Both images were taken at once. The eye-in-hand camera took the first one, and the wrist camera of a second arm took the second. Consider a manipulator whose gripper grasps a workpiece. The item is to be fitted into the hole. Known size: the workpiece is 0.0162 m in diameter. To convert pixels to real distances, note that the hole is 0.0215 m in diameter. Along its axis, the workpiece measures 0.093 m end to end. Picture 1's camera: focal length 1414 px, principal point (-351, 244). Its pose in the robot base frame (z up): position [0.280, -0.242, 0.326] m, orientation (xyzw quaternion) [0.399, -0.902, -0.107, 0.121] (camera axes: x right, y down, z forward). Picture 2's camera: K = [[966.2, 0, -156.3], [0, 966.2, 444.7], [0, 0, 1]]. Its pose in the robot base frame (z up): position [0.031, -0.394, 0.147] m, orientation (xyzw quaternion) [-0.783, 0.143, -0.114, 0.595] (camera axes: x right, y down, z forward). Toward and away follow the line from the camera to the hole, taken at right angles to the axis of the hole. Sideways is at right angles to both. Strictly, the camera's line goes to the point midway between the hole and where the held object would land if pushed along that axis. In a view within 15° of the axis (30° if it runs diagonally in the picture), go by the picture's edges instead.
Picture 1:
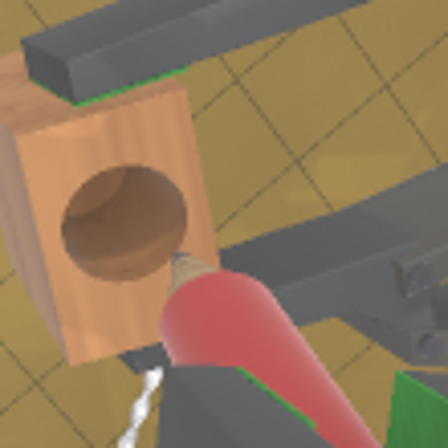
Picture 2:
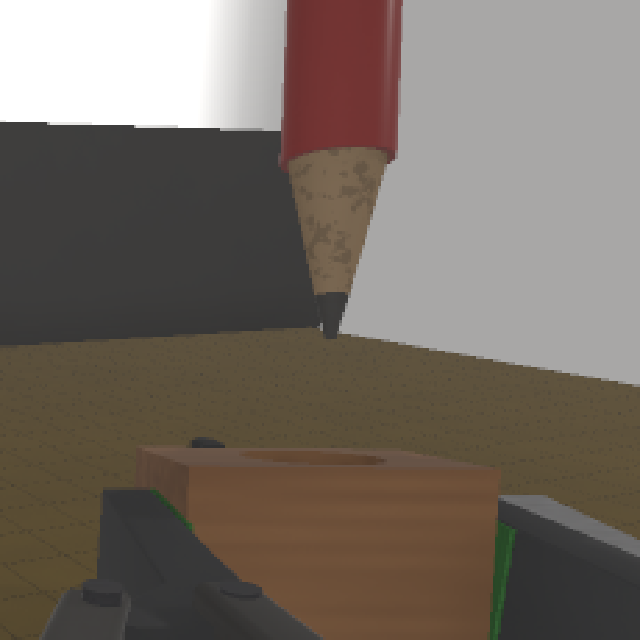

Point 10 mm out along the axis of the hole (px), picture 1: (141, 244)
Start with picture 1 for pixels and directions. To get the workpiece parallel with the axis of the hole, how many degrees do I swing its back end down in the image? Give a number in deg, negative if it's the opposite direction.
-0.1
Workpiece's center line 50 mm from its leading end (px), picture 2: (342, 17)
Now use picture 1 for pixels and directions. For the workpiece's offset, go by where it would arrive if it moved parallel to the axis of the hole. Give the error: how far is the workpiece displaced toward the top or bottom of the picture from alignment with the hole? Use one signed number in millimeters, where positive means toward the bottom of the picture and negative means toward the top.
-1.6 mm
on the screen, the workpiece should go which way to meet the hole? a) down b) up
a
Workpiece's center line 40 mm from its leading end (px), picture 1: (241, 361)
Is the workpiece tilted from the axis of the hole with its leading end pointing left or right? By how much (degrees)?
Right, 6.2°
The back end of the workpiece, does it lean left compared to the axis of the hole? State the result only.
Yes
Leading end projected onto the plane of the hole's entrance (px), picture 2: (323, 459)
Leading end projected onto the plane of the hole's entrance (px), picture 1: (142, 216)
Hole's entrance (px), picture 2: (310, 457)
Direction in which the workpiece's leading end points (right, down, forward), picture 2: [-0.04, 1.00, 0.00]
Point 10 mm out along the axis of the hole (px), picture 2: (314, 394)
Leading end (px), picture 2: (330, 339)
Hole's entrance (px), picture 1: (124, 224)
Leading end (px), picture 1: (177, 255)
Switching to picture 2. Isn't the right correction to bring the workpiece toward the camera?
No
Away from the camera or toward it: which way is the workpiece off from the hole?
toward
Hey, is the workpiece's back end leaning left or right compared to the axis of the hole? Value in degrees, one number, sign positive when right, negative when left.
-0.8
